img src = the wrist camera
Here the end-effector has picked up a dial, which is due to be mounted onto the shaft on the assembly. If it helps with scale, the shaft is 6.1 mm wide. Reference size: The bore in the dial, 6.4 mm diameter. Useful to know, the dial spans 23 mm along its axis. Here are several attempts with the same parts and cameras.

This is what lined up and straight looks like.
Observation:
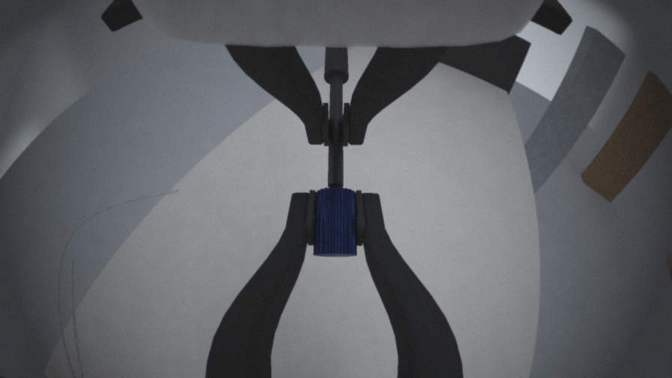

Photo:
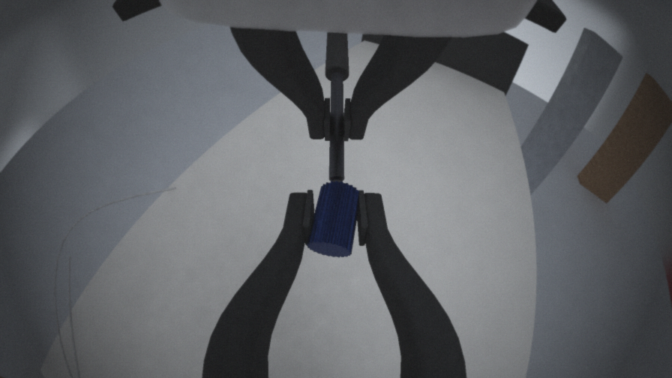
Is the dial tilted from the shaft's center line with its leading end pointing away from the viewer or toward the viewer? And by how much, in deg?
Away, 12 deg
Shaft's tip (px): (336, 181)
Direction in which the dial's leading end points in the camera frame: [0.18, -0.84, 0.52]

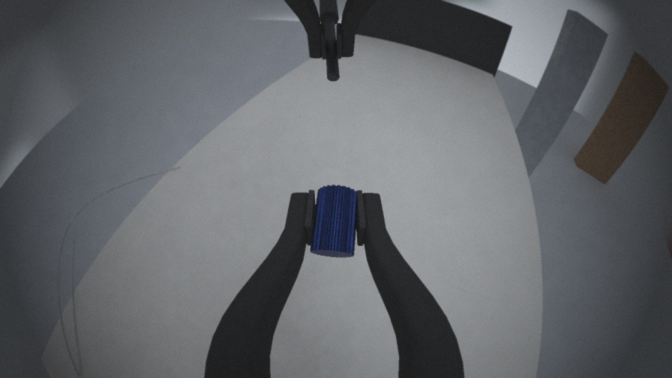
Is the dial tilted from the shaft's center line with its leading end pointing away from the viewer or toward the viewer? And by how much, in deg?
Away, 4 deg
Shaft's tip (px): (333, 78)
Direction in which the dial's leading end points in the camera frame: [0.09, -0.91, 0.40]

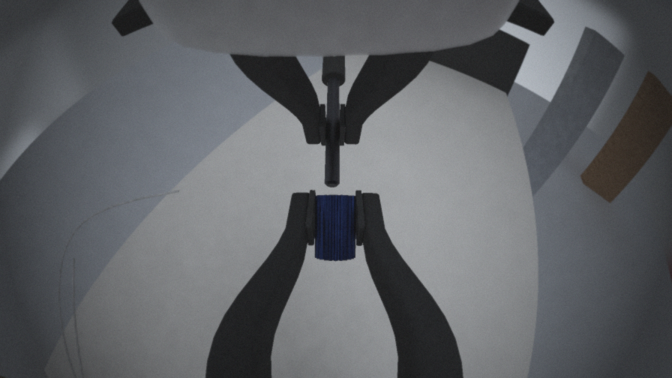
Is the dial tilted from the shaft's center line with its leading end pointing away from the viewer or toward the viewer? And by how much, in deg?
Toward, 15 deg
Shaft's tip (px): (332, 185)
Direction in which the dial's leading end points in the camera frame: [0.01, -1.00, 0.09]

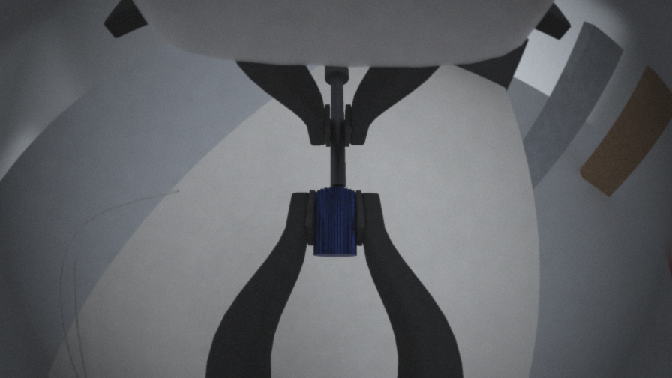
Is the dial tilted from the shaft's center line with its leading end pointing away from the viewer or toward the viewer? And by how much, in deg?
Away, 1 deg
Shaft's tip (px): (338, 188)
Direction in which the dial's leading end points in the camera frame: [0.01, -0.94, 0.34]

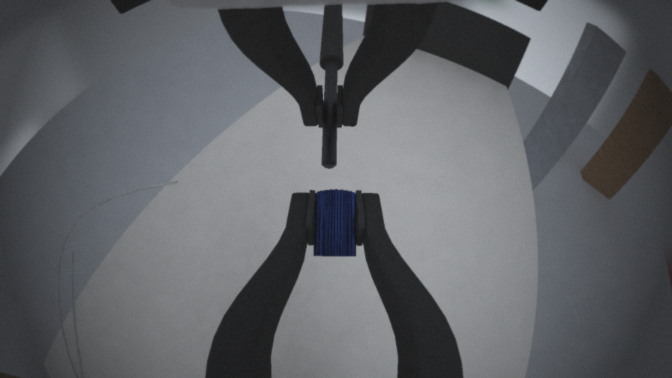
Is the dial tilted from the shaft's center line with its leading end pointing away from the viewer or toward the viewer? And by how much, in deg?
Toward, 3 deg
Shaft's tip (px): (328, 166)
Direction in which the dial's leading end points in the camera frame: [0.01, -0.96, 0.27]

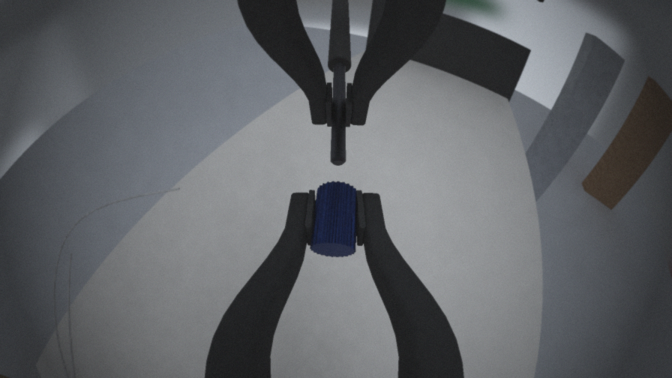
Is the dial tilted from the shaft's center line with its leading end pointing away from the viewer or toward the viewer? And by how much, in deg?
Away, 10 deg
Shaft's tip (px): (338, 163)
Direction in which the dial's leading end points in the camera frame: [0.07, -0.84, 0.54]
